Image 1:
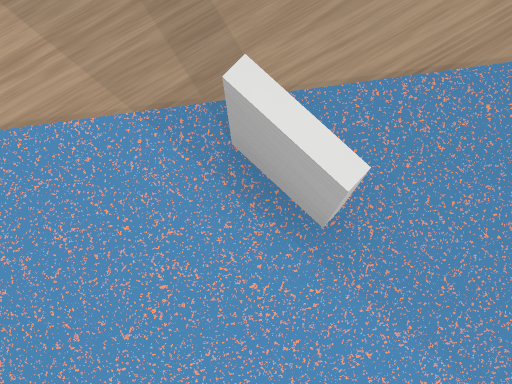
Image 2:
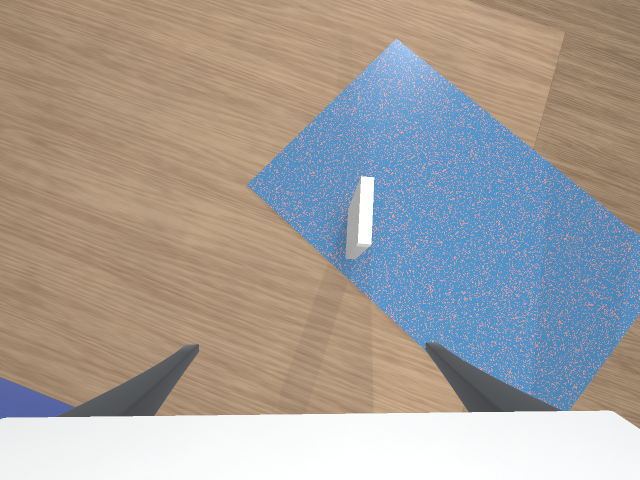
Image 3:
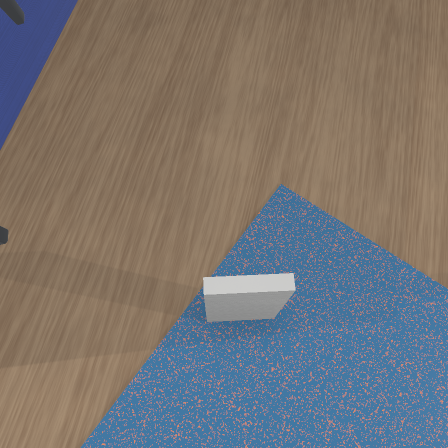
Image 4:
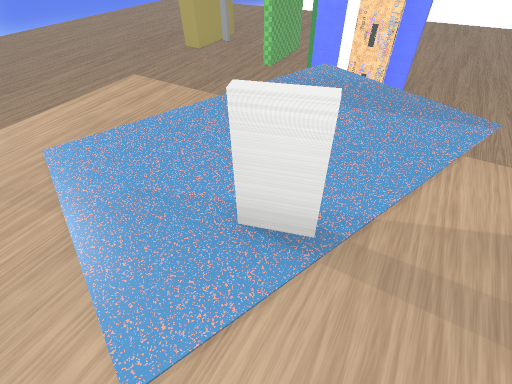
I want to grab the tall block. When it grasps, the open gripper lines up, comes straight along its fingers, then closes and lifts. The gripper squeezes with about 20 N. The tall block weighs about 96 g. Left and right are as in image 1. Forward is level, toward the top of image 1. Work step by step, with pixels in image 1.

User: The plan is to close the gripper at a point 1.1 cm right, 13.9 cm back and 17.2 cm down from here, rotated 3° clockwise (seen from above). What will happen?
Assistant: Open fingertips: [107, 310] and [283, 118]
Their height above the table: 9.6 cm
Way in: a finger hits the tall block at [269, 87].
Answer: A finger hits the tall block on the way in.
